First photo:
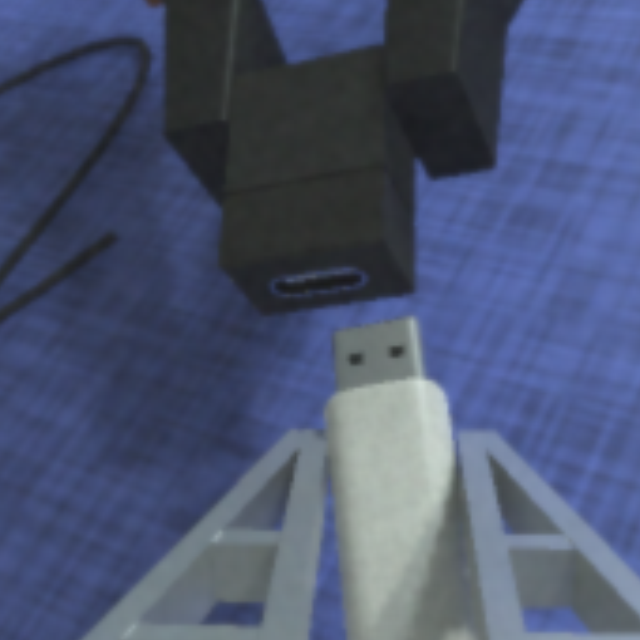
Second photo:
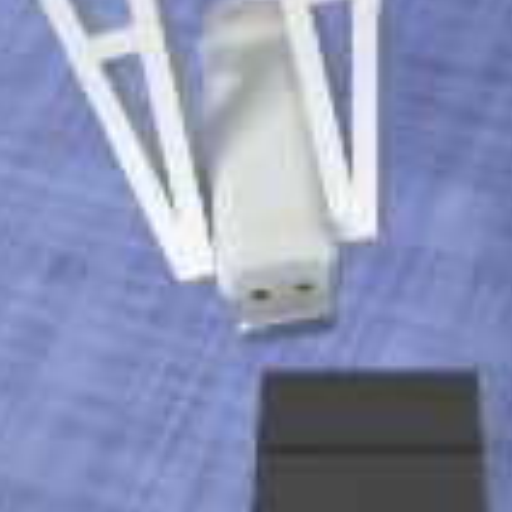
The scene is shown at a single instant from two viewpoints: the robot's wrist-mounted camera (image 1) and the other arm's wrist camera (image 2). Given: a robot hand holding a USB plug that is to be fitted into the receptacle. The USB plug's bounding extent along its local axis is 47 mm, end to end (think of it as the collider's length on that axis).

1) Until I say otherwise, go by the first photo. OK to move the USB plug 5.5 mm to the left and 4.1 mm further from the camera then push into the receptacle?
No. Swing the USB plug's back end 7 degrees to the left, pivoting on its tip. Twist it 7 degrees anticlockwise, as seen from its back end. Then make that move, and guide it straight in.

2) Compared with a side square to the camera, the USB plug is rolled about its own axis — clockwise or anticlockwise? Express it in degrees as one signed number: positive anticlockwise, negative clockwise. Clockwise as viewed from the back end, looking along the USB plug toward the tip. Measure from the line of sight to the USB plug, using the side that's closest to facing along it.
8
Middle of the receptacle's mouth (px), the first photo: (317, 282)
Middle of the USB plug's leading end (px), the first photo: (375, 327)
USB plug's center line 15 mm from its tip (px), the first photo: (395, 486)
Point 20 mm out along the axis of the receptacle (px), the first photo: (308, 480)
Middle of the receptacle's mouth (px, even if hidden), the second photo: (369, 411)
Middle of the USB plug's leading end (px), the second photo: (287, 330)
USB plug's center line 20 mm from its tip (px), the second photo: (269, 177)
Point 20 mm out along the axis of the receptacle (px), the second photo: (369, 235)
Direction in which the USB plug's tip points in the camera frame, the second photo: [0.12, 0.60, -0.79]
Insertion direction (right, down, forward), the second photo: [0.00, 0.64, -0.77]
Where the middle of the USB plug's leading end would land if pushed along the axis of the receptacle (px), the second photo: (284, 394)
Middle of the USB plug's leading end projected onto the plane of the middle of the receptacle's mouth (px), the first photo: (376, 262)
